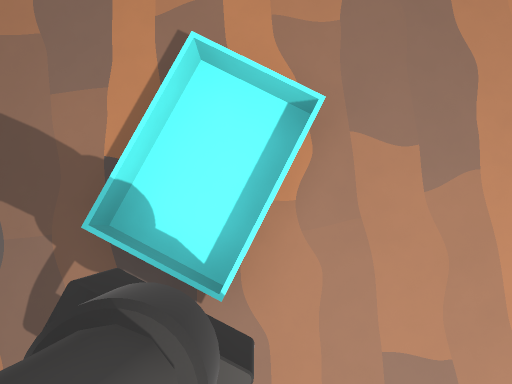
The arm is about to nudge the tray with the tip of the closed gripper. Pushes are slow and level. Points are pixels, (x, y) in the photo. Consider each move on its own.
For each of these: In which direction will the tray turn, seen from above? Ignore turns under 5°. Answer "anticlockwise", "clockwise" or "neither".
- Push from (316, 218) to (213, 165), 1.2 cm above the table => neither
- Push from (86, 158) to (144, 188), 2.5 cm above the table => anticlockwise
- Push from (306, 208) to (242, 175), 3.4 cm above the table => neither
